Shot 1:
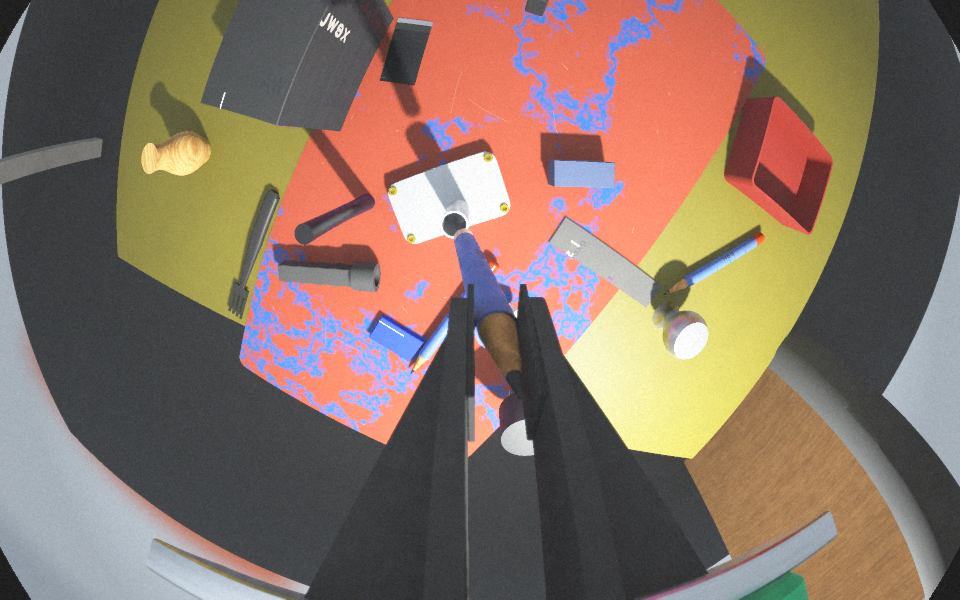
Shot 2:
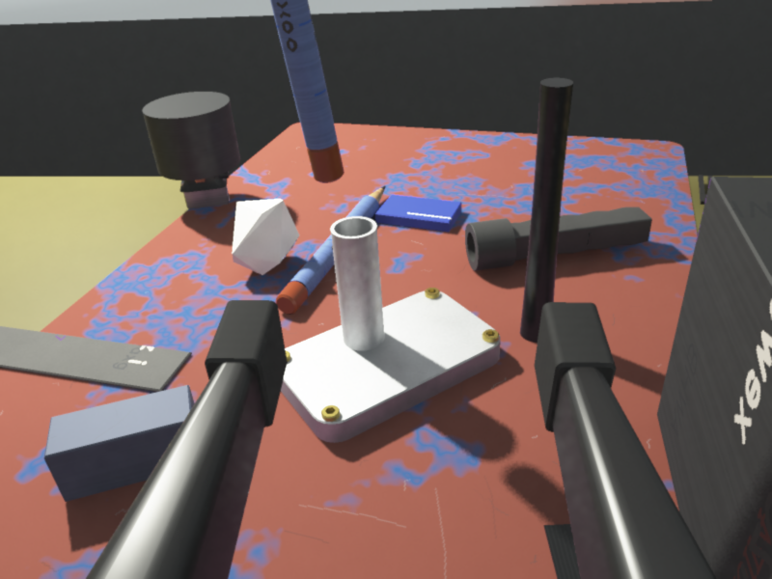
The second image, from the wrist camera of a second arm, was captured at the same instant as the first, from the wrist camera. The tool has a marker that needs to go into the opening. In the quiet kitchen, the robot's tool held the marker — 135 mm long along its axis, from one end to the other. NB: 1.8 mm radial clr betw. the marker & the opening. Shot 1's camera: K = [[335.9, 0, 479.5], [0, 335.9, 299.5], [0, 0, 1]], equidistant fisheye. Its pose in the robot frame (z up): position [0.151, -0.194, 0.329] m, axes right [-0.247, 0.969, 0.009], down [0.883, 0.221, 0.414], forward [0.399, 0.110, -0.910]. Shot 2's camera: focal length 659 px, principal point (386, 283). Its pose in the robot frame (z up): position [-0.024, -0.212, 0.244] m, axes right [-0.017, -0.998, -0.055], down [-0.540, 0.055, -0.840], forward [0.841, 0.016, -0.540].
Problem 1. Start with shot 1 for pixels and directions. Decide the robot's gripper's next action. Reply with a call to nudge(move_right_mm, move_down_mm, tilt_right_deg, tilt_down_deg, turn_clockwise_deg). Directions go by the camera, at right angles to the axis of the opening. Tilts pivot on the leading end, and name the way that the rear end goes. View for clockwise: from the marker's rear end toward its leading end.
nudge(-6.4, -3.6, -6, 2, 0)
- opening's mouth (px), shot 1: (454, 224)
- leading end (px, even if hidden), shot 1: (463, 238)
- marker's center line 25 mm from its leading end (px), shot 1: (467, 249)
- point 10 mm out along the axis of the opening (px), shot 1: (453, 228)
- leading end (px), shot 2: (329, 177)
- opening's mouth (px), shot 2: (353, 227)
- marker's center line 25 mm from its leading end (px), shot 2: (314, 111)
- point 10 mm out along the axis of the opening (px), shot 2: (351, 202)
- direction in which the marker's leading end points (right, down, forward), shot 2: [0.15, 0.80, 0.59]
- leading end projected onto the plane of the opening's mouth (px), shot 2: (334, 225)
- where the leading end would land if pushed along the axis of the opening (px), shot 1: (464, 230)

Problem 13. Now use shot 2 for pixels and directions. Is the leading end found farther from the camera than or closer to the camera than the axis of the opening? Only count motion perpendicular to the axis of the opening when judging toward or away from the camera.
farther
